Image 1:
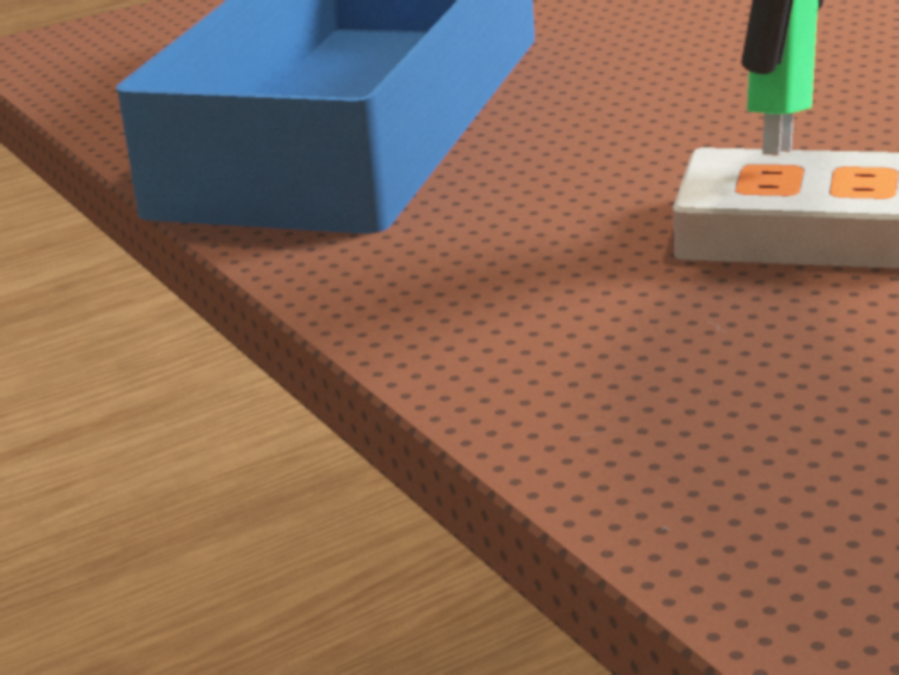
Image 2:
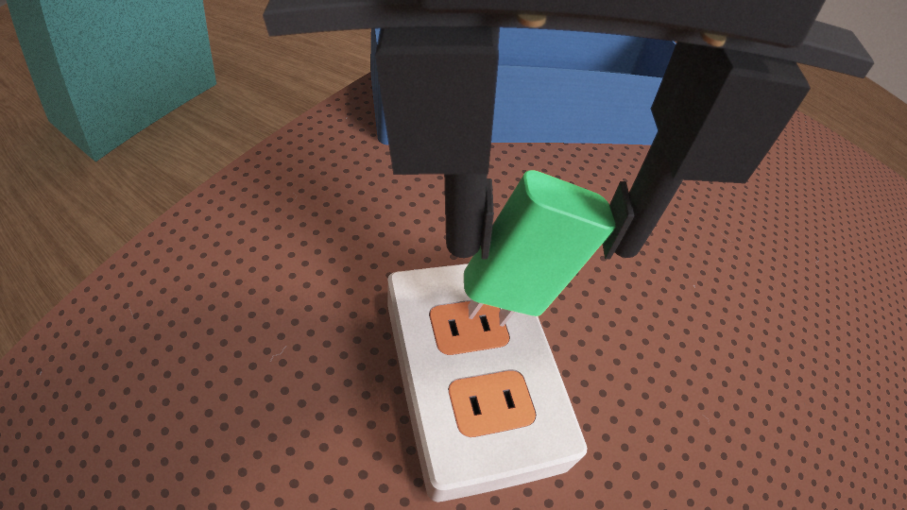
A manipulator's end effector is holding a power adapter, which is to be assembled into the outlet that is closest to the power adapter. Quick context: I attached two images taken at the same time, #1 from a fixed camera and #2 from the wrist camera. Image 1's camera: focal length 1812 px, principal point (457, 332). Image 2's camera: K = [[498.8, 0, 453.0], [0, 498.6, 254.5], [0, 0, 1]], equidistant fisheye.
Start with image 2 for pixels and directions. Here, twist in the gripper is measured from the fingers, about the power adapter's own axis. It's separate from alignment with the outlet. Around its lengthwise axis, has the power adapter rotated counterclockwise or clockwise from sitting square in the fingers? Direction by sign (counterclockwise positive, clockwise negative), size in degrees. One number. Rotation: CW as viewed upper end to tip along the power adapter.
0

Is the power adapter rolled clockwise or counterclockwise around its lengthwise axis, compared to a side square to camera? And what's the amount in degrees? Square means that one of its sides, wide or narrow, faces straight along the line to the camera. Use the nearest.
31 deg counterclockwise

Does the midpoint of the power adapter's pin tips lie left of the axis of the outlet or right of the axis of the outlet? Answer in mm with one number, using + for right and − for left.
5.0

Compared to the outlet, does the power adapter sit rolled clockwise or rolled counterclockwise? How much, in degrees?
14 deg clockwise

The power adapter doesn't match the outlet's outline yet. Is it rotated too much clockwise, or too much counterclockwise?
It's rotated too much clockwise.

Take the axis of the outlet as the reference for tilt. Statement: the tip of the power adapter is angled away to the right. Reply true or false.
false

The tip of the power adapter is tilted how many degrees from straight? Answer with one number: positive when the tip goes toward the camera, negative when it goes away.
+6°
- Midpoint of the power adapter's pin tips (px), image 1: (776, 153)
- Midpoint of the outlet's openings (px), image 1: (769, 179)
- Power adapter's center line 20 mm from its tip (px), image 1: (779, 98)
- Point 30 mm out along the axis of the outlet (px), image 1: (770, 101)
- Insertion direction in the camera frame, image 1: [0.07, 0.88, 0.46]
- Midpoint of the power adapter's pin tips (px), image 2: (485, 316)
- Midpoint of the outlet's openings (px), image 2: (469, 325)
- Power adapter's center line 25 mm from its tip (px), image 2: (515, 275)
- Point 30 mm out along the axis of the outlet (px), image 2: (481, 278)
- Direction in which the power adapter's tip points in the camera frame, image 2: [-0.37, 0.64, 0.68]
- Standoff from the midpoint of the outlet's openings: 8.3 mm
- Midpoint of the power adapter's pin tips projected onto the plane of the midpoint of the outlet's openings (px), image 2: (481, 328)
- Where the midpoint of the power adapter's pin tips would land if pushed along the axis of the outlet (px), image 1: (776, 174)

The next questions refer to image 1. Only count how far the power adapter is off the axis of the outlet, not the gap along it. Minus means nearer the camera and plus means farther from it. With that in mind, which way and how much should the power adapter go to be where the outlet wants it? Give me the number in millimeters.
-4.4 mm

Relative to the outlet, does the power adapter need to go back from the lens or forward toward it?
Forward toward the lens, 4.4 mm.

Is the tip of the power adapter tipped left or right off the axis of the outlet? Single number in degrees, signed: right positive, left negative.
-3

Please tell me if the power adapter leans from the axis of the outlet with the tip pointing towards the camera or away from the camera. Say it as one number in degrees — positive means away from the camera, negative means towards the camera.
-16

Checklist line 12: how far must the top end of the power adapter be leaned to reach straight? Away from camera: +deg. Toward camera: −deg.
-16°
